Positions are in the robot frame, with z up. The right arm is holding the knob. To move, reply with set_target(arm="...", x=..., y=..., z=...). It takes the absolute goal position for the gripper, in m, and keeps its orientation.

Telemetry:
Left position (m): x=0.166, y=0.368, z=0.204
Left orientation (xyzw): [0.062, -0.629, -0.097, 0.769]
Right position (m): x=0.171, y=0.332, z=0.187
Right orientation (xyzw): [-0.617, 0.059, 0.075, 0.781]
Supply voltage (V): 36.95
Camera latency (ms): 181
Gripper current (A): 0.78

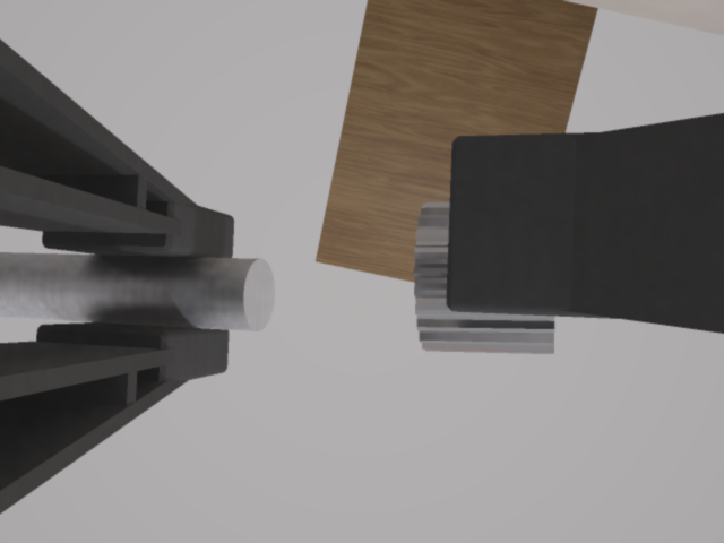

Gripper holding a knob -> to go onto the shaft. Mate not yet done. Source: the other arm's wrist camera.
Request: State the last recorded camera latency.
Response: 181 ms
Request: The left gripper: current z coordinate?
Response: 0.204
